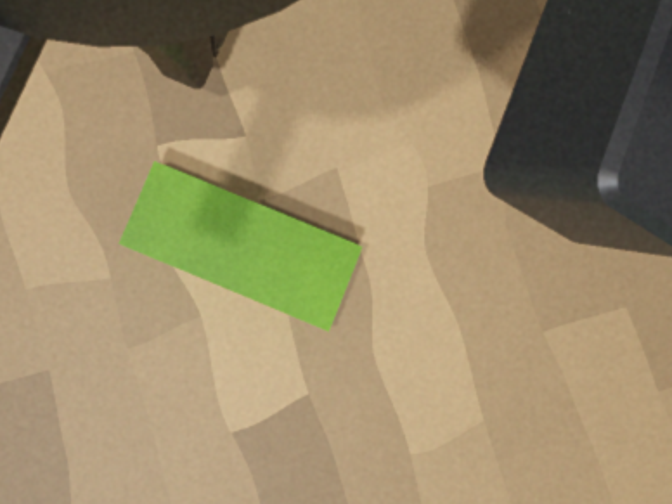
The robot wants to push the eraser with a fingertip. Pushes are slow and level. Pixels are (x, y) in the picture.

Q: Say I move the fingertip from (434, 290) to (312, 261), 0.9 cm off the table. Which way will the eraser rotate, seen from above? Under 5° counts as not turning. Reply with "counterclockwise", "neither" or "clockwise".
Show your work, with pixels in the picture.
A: In the picture, it goes mostly left.
The center of mass is at (240, 246).
The push's line passes through the center of mass.
Pushing left, through the center of mass, slides it with almost no turn.
Answer: neither
